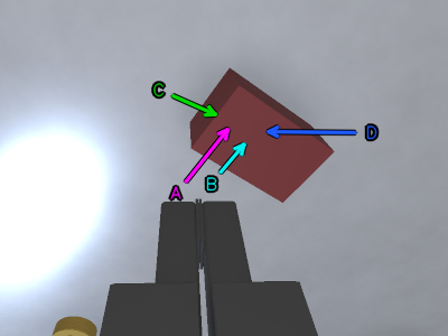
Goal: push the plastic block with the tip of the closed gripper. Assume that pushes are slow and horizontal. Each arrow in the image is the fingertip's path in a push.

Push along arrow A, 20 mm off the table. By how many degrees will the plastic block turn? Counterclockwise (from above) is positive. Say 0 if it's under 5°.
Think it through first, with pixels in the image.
The push goes from (186, 181) to (227, 129).
In the image, it goes mostly up.
The center of mass is at (256, 135).
The push's line passes left of the center of mass.
Pushing up, left of the center of mass, turns it clockwise.
Answer: -20
